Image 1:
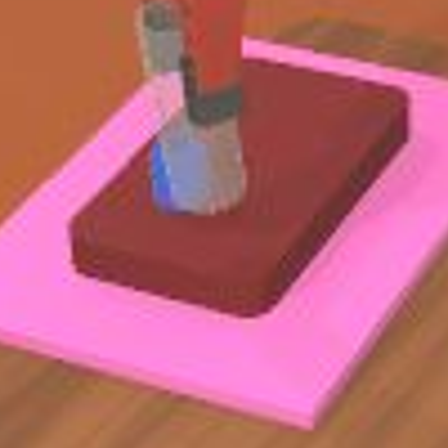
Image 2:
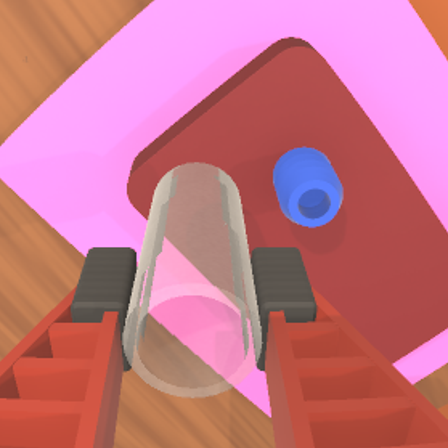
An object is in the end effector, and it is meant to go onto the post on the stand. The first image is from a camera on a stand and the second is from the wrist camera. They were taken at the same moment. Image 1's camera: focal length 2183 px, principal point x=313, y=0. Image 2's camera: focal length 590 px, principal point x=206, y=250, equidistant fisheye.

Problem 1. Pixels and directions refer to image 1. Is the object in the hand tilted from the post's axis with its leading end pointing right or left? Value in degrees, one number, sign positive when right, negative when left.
5

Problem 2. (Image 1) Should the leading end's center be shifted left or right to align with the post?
Left

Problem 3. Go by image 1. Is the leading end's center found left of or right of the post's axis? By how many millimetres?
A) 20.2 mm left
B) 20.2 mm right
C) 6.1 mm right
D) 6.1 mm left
C

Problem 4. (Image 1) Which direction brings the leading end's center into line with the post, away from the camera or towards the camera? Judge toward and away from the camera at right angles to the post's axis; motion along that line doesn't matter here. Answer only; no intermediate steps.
Away

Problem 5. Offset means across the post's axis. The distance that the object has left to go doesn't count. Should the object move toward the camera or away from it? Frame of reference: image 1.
away
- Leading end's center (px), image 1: x=209, y=190
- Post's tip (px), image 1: x=176, y=143
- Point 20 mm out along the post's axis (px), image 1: x=169, y=66
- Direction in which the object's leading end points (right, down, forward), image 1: [0.13, 0.84, 0.53]
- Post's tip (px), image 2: x=314, y=204
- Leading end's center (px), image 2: x=196, y=203
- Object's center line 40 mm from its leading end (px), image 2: x=193, y=320
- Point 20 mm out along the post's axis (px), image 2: x=336, y=259
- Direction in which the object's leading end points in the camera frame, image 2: [0.00, -0.43, 0.90]
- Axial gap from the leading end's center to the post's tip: 1.1 mm
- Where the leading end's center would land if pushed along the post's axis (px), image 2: x=196, y=201
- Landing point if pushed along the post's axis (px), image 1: x=209, y=194

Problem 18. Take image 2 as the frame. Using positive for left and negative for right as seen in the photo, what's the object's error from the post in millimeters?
+21.5 mm

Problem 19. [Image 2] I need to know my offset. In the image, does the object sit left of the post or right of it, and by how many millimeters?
Left of it, 21.5 mm
